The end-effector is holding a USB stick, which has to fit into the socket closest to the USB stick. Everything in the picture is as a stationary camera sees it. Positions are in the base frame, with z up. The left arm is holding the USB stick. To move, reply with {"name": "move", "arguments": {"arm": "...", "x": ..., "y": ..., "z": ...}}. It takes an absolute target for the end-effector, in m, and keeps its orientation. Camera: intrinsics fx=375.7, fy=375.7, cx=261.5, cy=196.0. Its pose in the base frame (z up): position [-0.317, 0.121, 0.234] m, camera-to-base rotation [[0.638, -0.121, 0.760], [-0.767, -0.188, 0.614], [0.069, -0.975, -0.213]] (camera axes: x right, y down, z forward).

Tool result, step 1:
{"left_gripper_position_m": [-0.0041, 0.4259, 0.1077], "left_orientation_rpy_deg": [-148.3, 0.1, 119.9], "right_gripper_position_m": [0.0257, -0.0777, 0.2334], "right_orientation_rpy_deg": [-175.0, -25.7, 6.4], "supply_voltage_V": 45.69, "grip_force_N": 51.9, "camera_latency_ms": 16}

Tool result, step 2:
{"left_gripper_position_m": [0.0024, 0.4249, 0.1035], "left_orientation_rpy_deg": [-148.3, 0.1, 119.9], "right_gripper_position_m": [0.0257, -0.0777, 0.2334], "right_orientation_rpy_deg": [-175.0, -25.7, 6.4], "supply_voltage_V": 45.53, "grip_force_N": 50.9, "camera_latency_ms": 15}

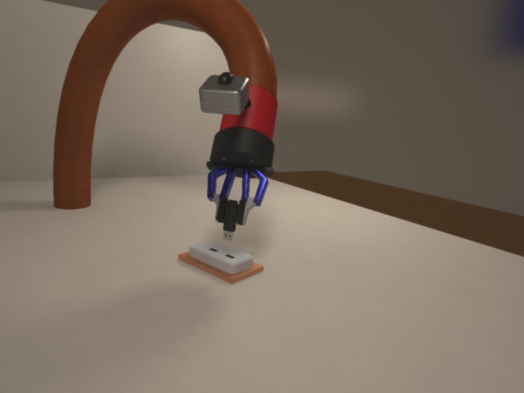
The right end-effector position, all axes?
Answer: [0.0257, -0.0777, 0.2334]
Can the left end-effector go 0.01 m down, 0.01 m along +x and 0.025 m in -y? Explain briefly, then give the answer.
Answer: Now at [0.0024, 0.4249, 0.1035]
Move by [0.0100, -0.0250, -0.0100]
x: 0.0024 + 0.0100 = 0.0124
y: 0.4249 - 0.0250 = 0.3999
z: 0.1035 - 0.0100 = 0.0935
Answer: {"name": "move", "arguments": {"arm": "left", "x": 0.0124, "y": 0.3999, "z": 0.0935}}
